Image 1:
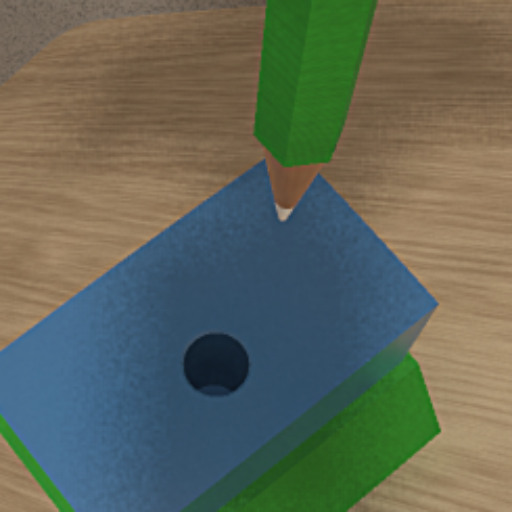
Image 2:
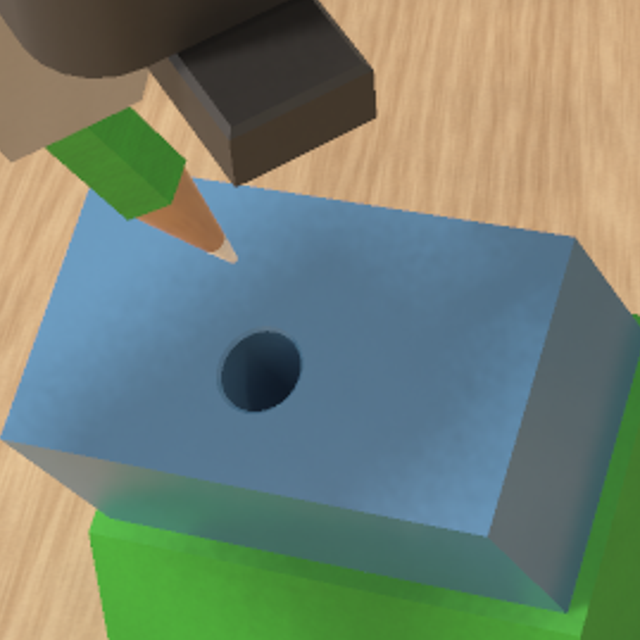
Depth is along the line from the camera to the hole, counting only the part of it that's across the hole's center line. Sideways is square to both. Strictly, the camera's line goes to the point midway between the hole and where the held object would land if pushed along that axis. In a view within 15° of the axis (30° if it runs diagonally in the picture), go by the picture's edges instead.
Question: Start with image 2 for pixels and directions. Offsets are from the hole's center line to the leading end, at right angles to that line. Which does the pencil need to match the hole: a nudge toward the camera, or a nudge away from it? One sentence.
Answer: It needs a nudge away from the camera.
